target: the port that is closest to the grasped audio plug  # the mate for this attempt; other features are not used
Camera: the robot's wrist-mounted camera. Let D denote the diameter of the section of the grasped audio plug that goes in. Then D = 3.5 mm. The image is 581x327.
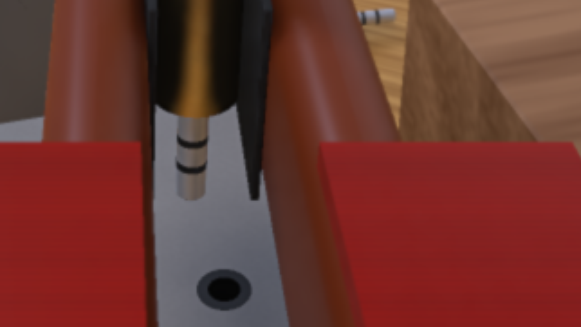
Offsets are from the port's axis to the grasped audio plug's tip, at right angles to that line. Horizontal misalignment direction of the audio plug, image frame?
left
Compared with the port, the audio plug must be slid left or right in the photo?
Right
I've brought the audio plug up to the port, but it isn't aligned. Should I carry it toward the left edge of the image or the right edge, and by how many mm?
The right edge, 3.7 mm
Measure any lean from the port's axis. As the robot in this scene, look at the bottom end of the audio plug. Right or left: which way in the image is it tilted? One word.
left
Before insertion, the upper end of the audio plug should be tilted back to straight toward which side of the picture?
Left
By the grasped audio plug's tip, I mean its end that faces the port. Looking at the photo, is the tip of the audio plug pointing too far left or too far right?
It's pointing too far left.
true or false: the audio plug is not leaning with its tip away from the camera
true
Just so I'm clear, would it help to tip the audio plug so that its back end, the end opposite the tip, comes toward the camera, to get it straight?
Yes
